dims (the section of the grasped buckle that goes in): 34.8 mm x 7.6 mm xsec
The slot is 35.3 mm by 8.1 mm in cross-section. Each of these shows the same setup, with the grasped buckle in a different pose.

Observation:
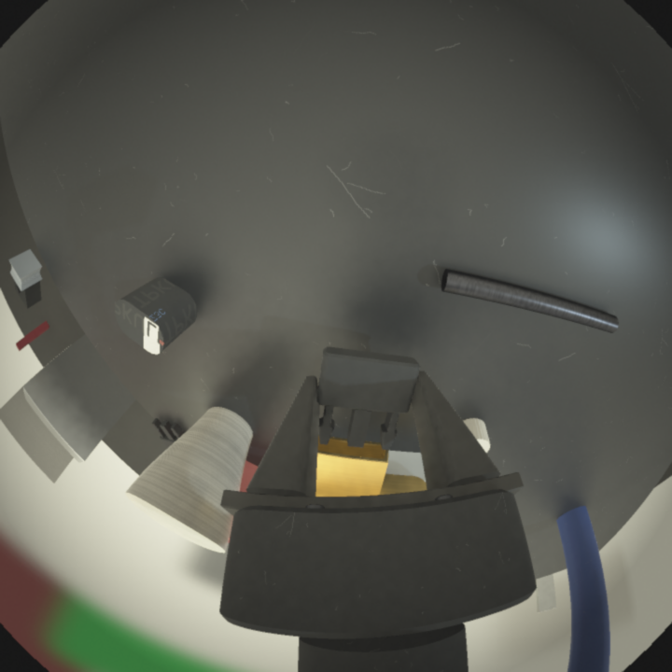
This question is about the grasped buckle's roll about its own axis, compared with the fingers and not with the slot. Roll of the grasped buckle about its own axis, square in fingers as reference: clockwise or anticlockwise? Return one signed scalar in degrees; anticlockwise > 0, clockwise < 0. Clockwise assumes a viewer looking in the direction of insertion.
2

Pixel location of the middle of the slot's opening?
(347, 447)

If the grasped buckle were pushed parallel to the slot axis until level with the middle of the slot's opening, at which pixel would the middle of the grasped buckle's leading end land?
(354, 450)

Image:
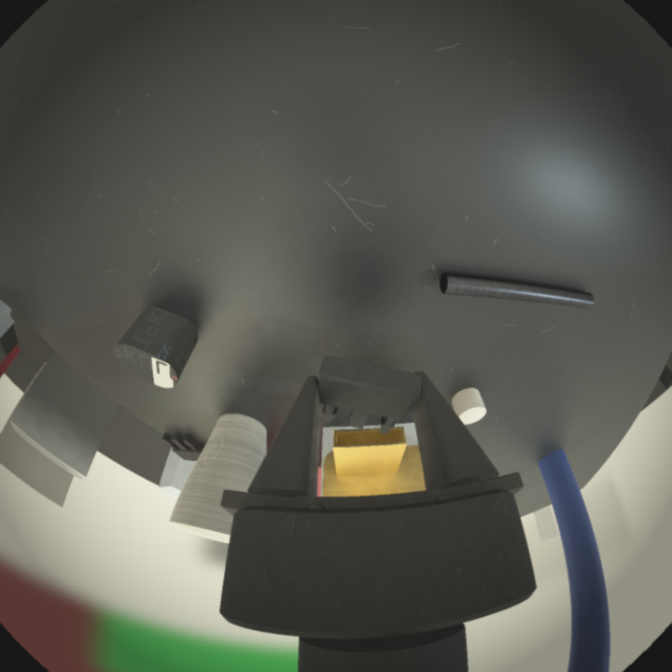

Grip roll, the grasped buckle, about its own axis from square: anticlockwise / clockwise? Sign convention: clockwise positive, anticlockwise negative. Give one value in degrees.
12

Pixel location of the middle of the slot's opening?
(369, 437)

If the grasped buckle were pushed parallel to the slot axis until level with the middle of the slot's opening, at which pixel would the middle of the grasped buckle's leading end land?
(356, 434)
